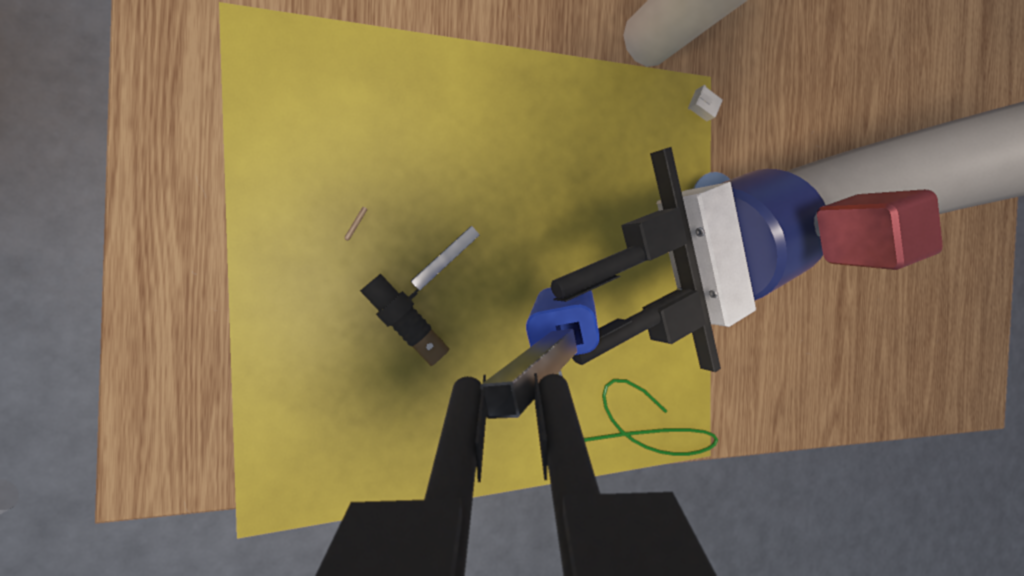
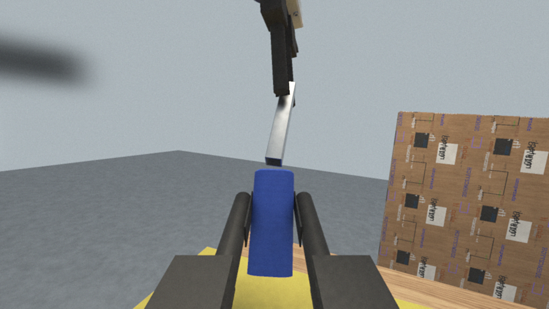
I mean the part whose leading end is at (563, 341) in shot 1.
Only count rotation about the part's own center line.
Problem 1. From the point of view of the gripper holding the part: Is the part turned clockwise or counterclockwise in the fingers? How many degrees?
Counterclockwise, 10.6°

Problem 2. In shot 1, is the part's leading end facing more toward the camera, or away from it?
Away

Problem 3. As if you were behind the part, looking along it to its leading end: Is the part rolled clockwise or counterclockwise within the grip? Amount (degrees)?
Counterclockwise, 10.6°

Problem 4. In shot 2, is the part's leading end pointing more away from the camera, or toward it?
Toward

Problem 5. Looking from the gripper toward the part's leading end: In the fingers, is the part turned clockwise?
No

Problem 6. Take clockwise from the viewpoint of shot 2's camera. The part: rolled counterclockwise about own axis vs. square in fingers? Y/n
No
